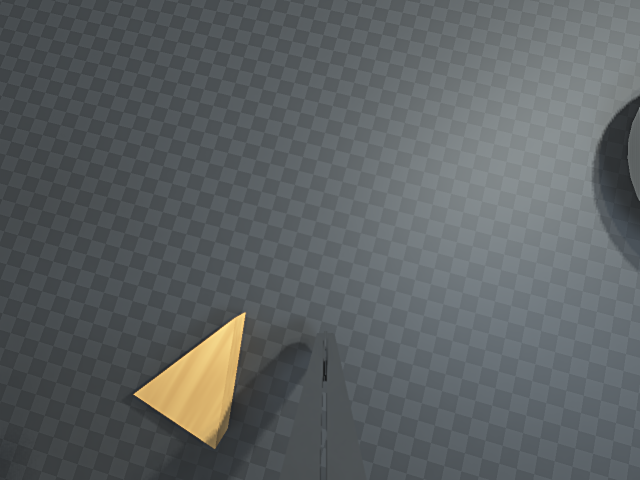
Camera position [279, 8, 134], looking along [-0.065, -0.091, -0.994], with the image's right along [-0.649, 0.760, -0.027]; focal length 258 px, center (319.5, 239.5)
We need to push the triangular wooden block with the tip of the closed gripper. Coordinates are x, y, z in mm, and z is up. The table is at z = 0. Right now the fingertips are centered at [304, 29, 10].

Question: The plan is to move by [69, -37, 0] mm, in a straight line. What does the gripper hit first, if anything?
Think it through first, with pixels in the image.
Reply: Path of the gripper's tip: [325, 341] to [165, 404]
Height above the table: 10 mm to 10 mm
After 43 mm, a finger hits the triangular wooden block at [227, 368].
Answer: The triangular wooden block
